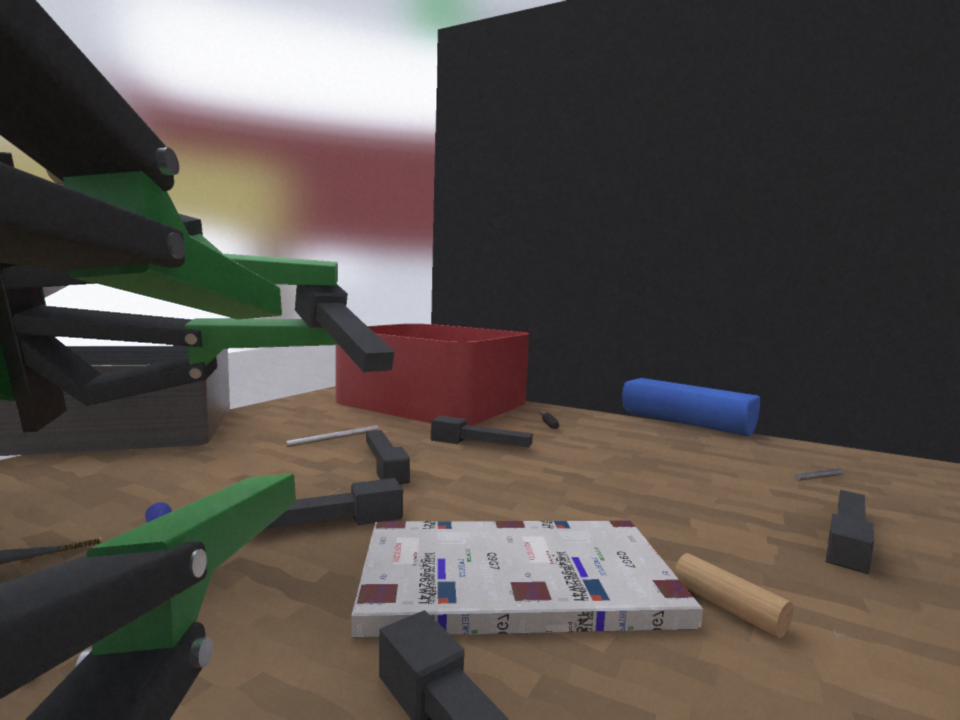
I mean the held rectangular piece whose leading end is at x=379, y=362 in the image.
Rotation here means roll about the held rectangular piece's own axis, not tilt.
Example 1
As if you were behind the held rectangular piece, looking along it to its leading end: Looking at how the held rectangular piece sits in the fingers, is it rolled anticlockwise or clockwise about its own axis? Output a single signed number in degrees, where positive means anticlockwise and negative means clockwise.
5
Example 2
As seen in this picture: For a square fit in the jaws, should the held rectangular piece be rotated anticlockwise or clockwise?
Anticlockwise
